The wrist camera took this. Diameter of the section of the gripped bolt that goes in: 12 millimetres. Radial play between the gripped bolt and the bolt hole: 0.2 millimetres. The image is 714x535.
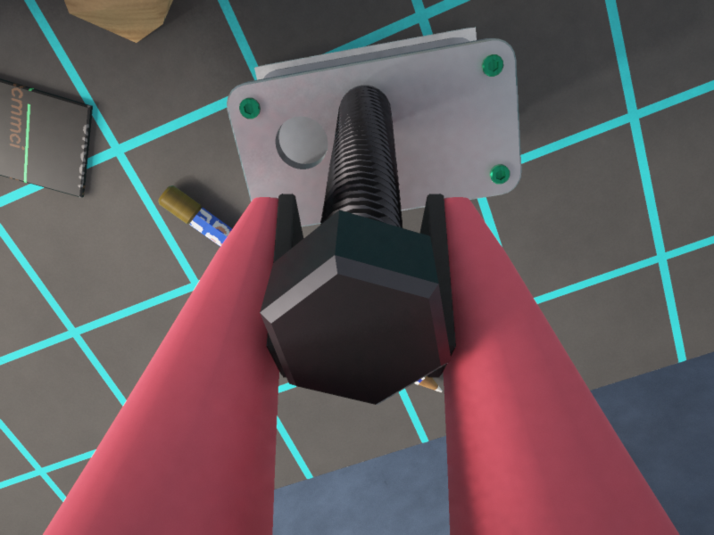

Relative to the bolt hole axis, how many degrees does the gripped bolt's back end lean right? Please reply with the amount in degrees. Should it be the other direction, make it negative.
-1
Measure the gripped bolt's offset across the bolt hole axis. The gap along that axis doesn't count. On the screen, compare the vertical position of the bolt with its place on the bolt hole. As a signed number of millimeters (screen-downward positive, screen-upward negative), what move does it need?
+8 mm
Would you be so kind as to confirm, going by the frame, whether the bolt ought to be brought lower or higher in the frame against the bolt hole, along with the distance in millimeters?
Lower, 8 mm
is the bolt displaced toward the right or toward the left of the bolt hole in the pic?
toward the right
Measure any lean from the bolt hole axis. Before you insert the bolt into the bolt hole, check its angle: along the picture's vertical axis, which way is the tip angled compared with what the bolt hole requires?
Up
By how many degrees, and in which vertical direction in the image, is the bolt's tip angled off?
11° up
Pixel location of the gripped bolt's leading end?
[364, 110]
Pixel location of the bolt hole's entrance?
[301, 143]
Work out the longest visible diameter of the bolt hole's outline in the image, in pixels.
54 px
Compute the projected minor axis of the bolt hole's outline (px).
51 px
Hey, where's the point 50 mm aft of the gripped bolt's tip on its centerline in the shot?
[361, 219]
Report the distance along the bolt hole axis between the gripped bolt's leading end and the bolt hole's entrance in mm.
Hard to tell from nearly end-on: probably 0 to 9 mm. A side view would help.
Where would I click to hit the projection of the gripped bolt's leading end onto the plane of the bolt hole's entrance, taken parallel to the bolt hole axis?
[364, 108]
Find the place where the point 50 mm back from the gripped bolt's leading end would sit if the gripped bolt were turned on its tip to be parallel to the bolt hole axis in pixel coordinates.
[366, 157]
